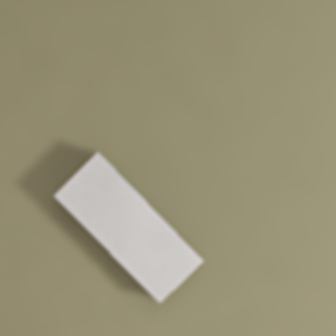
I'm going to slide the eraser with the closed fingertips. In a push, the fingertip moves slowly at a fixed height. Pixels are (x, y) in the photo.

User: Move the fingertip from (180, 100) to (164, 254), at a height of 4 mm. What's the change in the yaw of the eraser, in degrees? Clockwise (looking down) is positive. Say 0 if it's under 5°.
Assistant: 32
